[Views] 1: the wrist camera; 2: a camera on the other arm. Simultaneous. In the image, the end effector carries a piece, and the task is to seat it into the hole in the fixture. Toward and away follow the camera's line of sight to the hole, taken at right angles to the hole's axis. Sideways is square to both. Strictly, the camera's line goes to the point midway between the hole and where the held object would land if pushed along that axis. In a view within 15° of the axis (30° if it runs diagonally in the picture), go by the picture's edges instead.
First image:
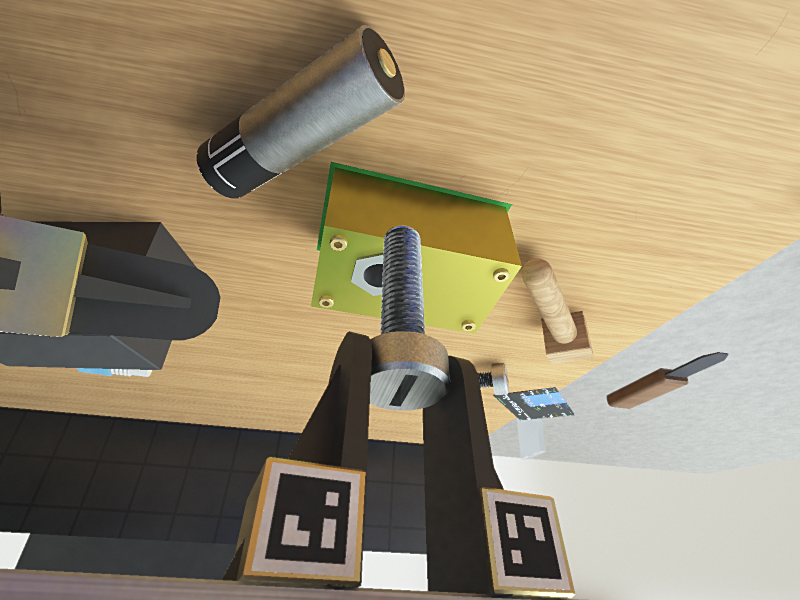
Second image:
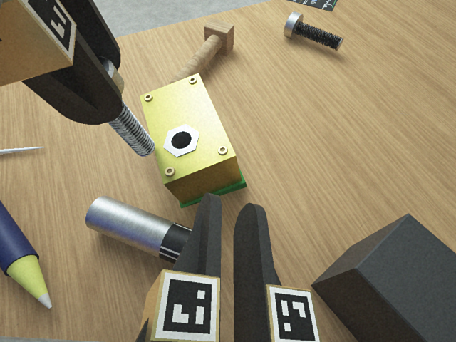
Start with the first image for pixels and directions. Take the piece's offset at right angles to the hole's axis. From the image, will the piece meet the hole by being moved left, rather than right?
Yes
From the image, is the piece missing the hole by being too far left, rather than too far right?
No
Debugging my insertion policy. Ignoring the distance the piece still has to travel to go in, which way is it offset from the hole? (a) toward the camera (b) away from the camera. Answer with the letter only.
a
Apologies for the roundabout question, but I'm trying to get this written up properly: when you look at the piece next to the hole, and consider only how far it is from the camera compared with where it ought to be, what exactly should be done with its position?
Move it farther from the camera
